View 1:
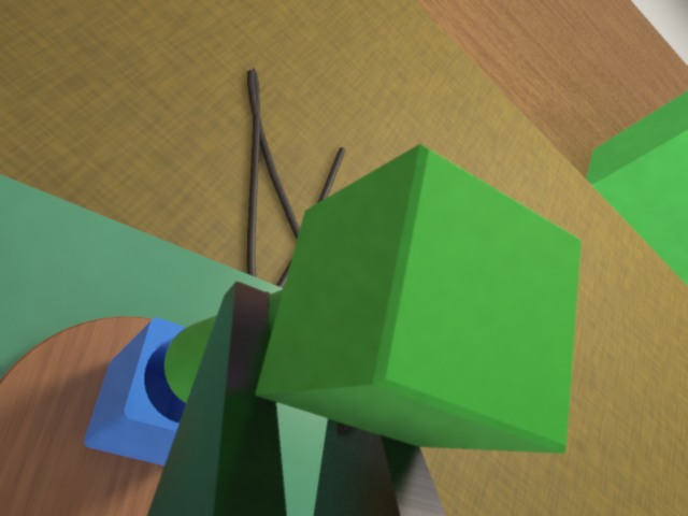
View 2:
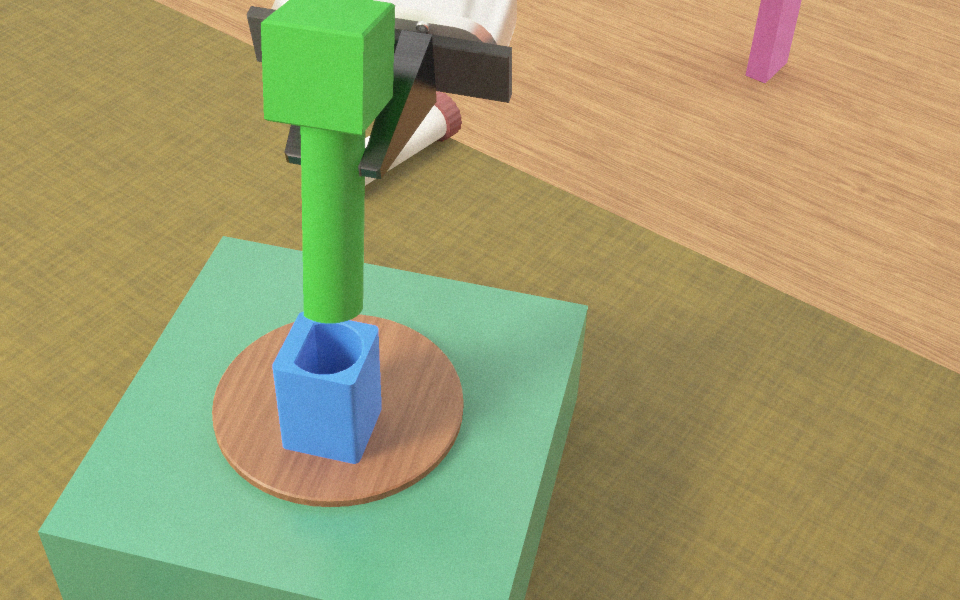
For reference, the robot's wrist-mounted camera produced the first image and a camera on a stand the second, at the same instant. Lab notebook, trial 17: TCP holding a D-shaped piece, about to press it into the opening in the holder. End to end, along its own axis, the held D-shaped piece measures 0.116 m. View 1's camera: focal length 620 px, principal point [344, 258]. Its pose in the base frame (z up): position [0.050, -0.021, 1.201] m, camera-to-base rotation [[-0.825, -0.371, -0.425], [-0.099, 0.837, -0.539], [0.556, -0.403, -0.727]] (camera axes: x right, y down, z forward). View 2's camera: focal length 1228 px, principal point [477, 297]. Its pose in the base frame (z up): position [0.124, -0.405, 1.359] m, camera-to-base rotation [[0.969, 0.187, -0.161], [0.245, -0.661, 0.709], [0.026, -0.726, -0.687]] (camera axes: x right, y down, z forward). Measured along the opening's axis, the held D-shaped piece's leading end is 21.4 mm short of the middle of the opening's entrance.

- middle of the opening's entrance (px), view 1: [188, 379]
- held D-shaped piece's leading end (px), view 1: [206, 364]
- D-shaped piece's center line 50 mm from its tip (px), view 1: [284, 346]
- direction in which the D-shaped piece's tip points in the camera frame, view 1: [-0.54, 0.22, 0.82]
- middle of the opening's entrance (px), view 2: [326, 347]
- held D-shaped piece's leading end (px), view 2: [330, 305]
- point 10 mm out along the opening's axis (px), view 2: [324, 329]
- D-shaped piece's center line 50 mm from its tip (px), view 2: [330, 188]
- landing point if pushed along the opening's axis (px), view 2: [333, 344]
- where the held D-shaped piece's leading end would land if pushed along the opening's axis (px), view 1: [180, 382]
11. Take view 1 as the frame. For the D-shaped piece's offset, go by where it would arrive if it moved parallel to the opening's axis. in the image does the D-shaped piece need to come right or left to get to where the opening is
right
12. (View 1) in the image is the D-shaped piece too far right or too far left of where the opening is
too far left
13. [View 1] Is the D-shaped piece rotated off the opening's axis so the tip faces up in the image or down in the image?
up
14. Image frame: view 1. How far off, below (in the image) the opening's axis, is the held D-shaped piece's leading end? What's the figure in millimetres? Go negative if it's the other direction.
+1.6
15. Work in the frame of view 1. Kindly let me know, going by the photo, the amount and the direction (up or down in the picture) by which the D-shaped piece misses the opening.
Down, 1.6 mm
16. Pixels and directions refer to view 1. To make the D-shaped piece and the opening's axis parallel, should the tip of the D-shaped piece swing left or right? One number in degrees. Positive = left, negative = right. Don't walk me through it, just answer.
+1
